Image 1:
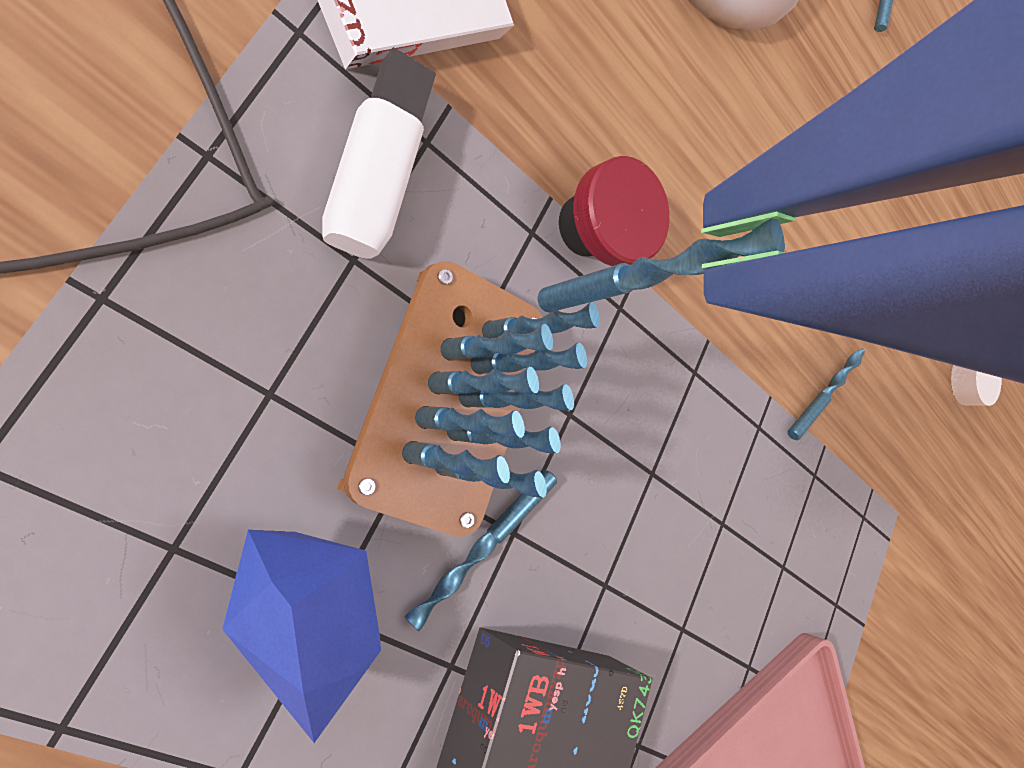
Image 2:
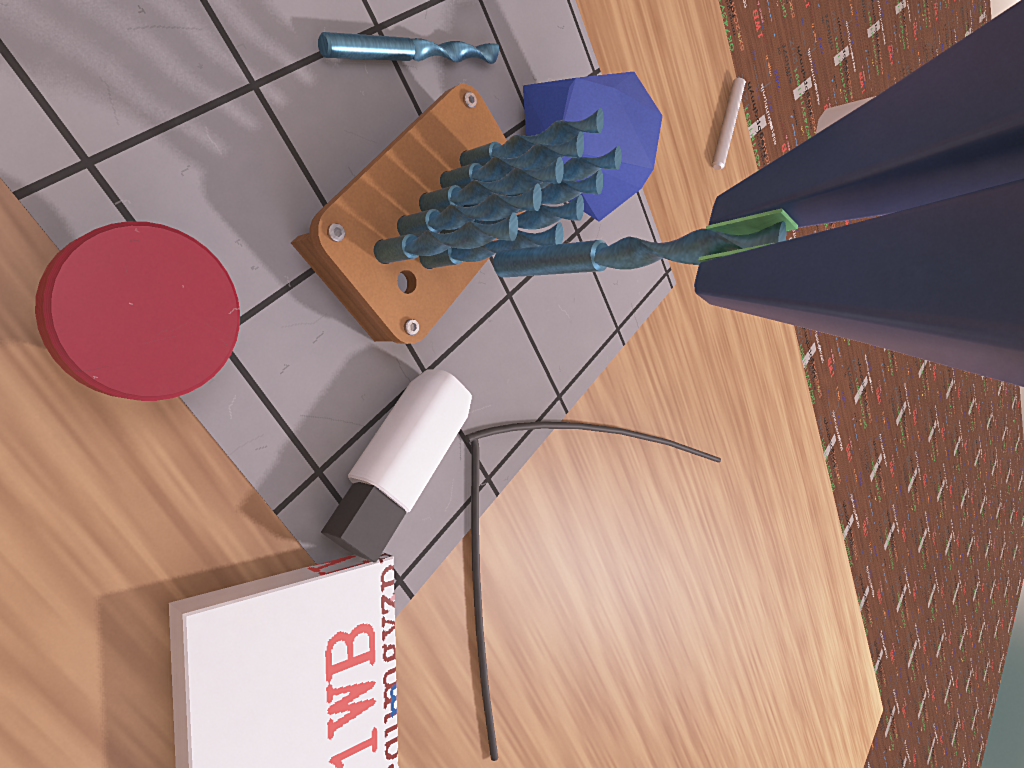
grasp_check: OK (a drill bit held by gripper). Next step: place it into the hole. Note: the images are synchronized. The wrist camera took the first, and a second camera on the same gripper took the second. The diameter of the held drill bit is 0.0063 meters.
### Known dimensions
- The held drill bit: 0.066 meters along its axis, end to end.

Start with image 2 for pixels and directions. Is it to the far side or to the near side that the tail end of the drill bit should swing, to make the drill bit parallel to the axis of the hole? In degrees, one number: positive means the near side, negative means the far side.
-1
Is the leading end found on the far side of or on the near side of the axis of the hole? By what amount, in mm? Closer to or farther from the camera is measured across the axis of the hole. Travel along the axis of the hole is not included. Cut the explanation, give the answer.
near side, 2.1 mm
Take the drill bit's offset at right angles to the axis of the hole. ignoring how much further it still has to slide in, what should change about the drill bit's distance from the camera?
make it farther
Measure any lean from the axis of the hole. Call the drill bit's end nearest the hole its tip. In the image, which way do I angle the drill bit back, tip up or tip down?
Tip down
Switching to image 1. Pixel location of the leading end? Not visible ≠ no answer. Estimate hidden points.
(546, 300)
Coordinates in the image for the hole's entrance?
(462, 316)
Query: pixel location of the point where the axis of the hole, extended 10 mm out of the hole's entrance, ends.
(478, 313)
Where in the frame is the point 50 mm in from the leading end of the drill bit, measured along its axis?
(700, 256)
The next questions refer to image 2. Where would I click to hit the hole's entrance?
(407, 281)
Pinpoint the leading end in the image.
(501, 264)
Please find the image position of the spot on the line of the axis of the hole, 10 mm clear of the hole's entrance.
(429, 278)
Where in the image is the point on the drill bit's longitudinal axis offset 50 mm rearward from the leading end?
(692, 247)
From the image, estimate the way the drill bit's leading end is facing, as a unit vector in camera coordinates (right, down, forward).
[-0.70, -0.07, 0.71]
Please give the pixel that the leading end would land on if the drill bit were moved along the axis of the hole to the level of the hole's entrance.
(400, 278)
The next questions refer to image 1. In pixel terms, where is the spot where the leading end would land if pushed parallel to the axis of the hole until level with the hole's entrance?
(469, 316)
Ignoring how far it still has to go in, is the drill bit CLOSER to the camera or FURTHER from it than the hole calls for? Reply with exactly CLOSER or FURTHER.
FURTHER
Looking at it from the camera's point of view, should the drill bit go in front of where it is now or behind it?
front
